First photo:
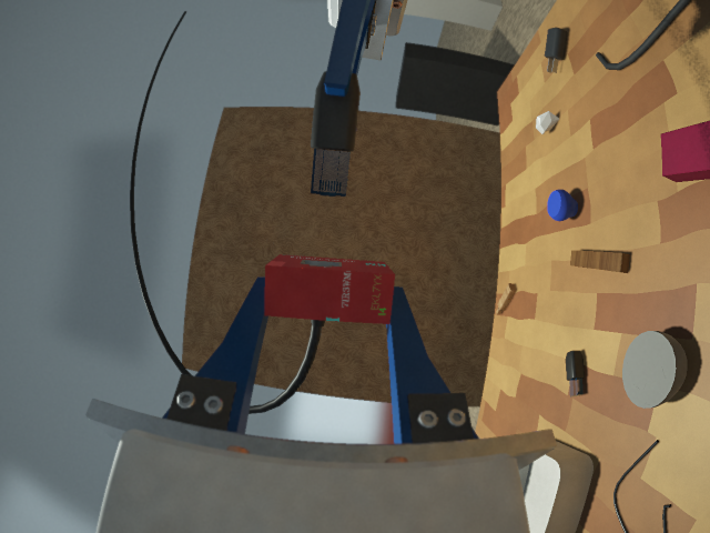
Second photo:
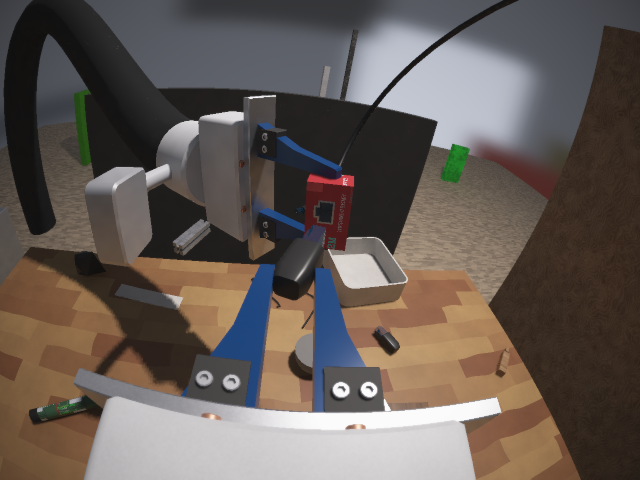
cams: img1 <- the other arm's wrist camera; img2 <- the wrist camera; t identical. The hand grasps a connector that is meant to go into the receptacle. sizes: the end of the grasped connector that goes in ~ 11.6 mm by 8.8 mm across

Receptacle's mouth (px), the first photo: (321, 263)
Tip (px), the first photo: (328, 193)
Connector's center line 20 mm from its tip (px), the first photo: (334, 134)
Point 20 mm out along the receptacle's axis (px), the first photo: (325, 205)
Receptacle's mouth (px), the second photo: (325, 212)
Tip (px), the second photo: (318, 236)
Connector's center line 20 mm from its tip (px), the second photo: (304, 258)
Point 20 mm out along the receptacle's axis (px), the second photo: (322, 230)
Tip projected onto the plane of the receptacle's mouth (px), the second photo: (323, 213)
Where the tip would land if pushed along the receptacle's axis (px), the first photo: (323, 263)

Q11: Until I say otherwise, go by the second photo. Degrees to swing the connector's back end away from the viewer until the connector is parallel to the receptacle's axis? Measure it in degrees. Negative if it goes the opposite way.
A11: -2

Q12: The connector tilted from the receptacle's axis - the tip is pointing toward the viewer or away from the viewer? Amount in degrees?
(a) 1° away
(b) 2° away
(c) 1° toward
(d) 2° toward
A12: d

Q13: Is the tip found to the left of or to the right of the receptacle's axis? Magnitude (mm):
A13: 1.1 mm left

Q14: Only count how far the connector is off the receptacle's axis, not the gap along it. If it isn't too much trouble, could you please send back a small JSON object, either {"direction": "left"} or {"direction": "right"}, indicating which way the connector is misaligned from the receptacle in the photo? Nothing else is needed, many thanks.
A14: {"direction": "left"}

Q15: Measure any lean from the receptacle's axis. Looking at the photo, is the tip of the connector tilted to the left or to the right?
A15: To the right.

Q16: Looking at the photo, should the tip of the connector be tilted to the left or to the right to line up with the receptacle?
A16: To the left.
